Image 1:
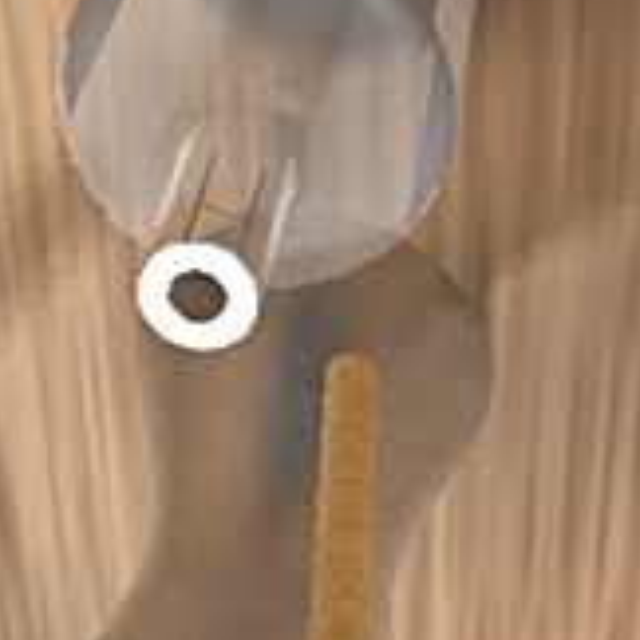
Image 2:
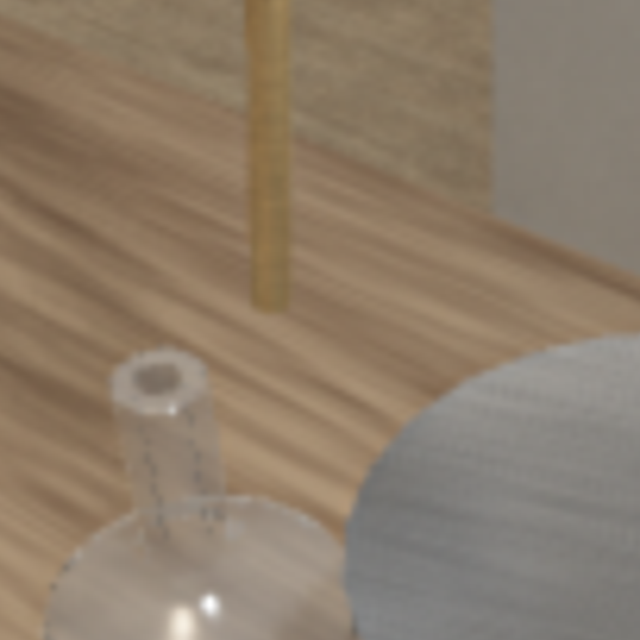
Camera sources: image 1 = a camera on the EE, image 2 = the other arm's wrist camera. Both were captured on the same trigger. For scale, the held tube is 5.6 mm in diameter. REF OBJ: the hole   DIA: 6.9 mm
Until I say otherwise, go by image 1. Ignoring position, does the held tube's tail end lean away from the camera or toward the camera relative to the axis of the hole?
away

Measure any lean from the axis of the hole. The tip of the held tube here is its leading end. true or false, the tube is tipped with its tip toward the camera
true

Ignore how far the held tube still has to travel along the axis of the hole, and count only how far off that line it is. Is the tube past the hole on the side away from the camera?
Yes

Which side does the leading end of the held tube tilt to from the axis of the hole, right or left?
left
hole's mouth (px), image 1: (197, 296)
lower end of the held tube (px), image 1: (351, 374)
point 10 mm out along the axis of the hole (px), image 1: (182, 344)
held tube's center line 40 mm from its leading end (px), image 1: (340, 624)
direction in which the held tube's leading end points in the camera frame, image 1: [0.03, -0.68, 0.74]
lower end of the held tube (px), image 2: (270, 302)
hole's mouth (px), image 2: (157, 378)
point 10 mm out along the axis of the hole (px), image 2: (146, 320)
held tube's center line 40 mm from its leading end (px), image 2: (269, 30)
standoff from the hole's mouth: 4.8 mm
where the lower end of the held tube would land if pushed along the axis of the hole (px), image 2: (274, 329)
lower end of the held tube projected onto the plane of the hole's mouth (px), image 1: (356, 350)

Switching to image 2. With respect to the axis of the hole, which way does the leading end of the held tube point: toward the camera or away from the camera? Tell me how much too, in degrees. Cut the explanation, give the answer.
0°

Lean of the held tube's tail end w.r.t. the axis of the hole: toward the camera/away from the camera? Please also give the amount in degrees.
0°
